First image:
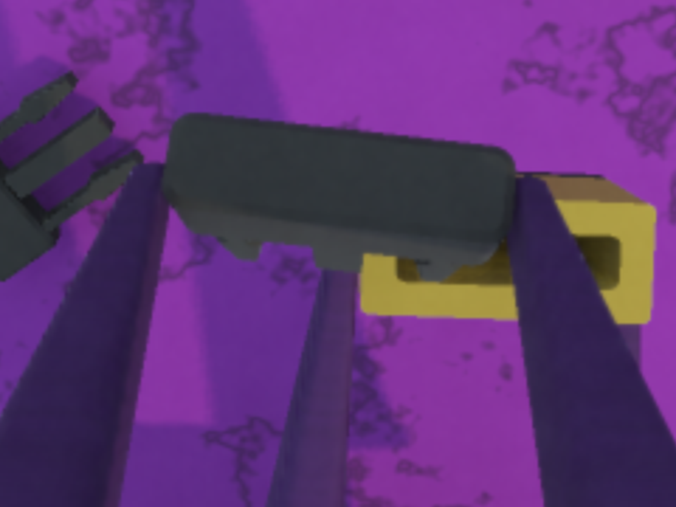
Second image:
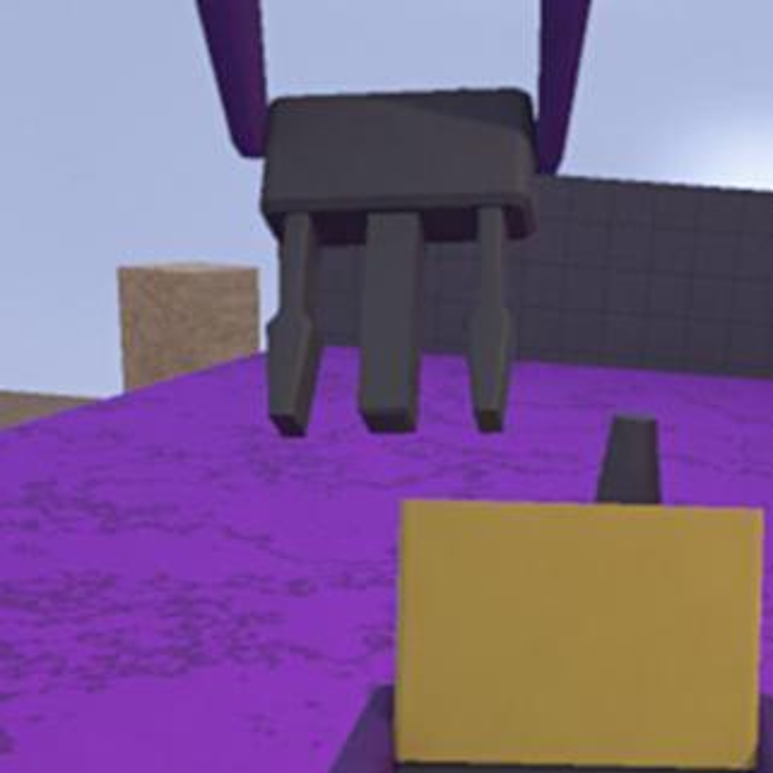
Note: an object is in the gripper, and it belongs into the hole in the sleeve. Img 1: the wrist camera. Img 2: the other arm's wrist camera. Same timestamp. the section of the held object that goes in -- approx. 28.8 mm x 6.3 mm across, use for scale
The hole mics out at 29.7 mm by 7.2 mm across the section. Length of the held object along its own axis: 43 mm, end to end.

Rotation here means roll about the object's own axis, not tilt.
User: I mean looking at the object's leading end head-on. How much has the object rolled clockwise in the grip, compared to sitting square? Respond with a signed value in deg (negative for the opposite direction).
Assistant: -5
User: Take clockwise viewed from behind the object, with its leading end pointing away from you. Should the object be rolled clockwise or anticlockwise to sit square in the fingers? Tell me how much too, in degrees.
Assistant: 5 deg anticlockwise
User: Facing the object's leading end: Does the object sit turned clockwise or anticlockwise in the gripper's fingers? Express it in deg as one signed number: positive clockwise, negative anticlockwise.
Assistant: -5
